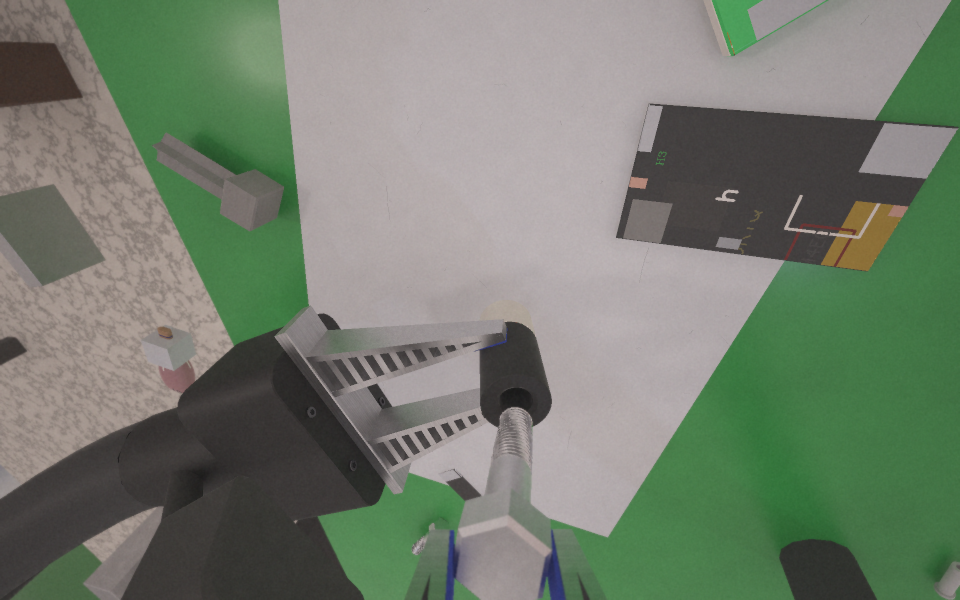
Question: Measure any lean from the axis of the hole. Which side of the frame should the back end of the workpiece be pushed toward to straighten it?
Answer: Right
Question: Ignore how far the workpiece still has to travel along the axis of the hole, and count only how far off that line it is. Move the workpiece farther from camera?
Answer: No
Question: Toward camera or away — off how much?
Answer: 1.5 mm away from the camera.
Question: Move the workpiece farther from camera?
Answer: No
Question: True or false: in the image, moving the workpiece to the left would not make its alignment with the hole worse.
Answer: False
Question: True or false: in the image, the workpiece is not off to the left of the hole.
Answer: False
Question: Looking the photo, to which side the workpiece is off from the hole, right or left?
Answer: Left
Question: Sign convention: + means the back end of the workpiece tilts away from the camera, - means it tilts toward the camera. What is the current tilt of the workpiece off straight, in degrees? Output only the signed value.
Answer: -18
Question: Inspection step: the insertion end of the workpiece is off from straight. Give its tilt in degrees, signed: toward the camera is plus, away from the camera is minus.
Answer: -18°
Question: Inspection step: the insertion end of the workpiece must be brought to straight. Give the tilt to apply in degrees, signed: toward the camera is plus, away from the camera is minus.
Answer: 18°
